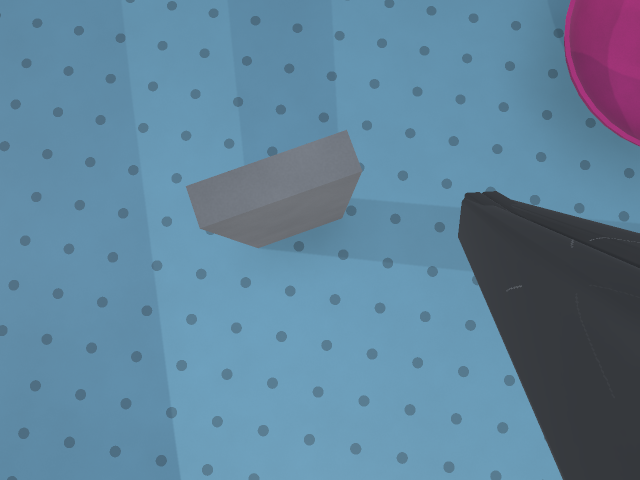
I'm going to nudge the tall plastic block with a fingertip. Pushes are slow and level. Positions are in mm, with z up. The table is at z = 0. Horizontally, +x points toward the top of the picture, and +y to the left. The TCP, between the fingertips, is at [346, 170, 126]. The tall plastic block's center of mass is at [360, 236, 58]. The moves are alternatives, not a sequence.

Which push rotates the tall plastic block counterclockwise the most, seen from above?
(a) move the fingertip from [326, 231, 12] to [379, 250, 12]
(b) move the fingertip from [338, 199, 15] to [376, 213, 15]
(b)
